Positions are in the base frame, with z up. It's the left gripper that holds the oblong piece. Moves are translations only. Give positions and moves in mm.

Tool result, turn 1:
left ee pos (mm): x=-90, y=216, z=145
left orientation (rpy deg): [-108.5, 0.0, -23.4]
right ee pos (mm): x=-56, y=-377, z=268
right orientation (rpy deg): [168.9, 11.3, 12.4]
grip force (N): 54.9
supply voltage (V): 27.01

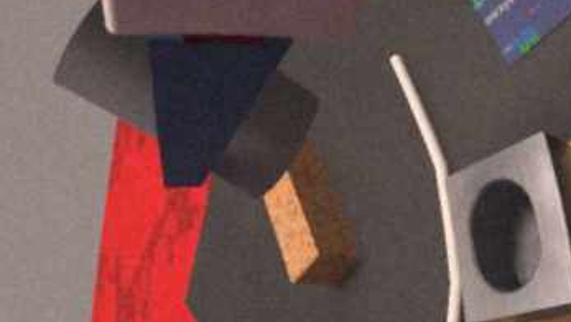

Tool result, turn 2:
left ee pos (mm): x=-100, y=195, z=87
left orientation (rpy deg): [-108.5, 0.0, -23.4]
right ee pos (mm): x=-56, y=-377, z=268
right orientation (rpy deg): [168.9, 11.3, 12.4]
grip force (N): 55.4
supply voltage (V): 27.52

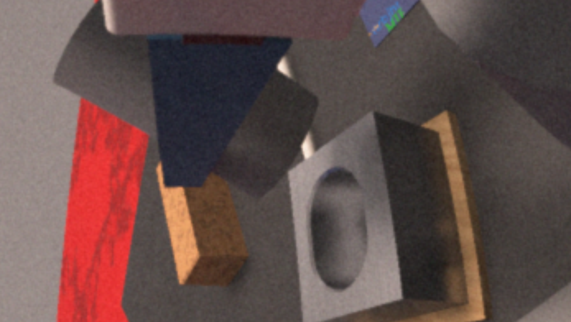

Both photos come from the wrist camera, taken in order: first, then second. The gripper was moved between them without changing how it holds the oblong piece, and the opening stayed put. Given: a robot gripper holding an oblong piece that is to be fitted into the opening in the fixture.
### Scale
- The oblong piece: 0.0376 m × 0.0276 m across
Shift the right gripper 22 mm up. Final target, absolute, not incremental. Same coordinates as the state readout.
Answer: x=-56, y=-377, z=290

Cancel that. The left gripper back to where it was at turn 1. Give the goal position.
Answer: x=-90, y=216, z=145
